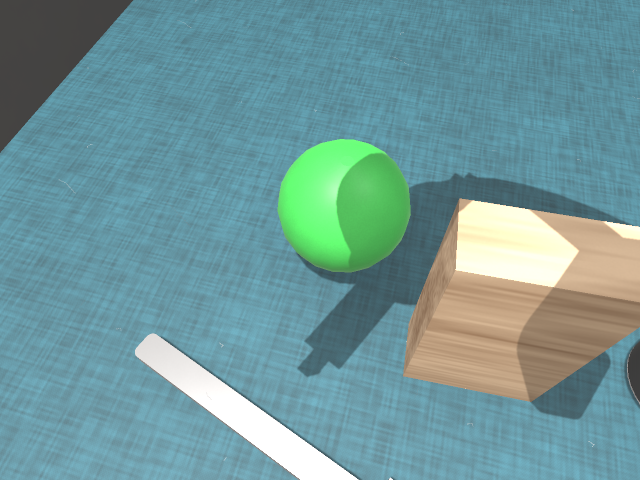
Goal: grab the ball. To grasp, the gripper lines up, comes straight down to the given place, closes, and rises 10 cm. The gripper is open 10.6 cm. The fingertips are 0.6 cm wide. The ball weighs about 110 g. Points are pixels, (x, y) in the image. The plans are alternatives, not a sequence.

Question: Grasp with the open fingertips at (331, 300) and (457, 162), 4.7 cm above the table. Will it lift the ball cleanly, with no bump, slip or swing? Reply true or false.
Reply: false

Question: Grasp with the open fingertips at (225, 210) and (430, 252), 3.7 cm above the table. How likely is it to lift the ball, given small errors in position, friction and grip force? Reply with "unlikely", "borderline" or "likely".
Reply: borderline

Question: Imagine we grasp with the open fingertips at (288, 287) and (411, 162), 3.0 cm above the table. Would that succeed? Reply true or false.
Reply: true
